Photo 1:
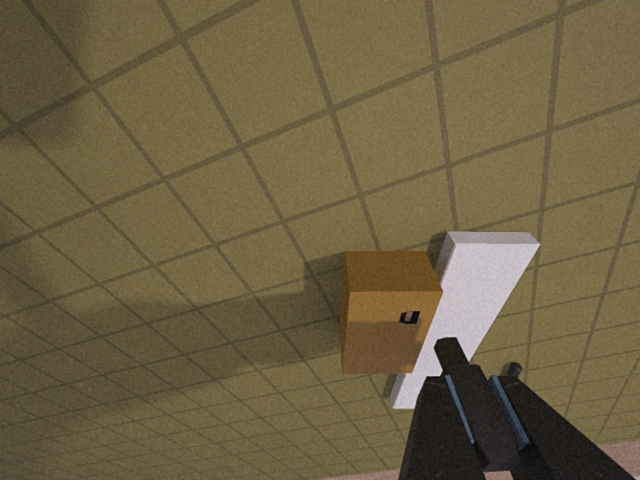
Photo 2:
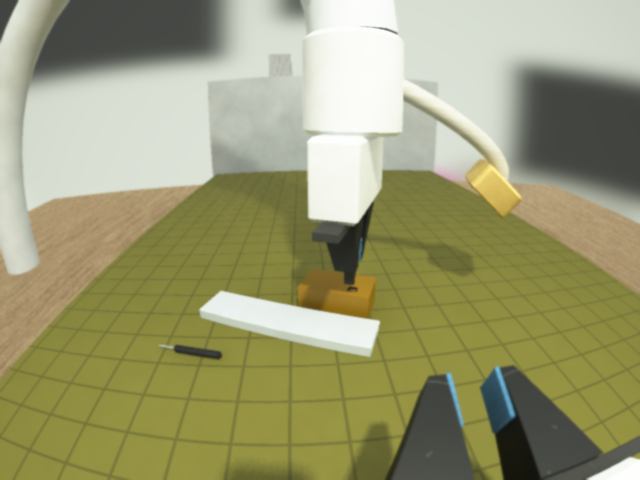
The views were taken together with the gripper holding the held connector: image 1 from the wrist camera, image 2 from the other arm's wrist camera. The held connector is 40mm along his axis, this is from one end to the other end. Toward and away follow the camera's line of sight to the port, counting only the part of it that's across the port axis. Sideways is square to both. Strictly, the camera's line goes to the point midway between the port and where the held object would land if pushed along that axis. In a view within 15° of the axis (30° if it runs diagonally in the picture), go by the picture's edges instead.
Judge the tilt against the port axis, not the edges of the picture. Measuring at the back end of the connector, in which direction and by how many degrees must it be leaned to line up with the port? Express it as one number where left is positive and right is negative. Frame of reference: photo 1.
+3°

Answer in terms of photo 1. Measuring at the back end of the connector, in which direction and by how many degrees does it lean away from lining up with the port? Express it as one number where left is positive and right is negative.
-3°

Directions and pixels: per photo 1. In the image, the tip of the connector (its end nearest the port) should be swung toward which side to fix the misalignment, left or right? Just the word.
right

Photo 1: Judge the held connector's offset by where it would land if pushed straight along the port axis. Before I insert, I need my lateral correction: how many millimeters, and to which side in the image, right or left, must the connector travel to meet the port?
10 mm, left

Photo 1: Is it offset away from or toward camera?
Away
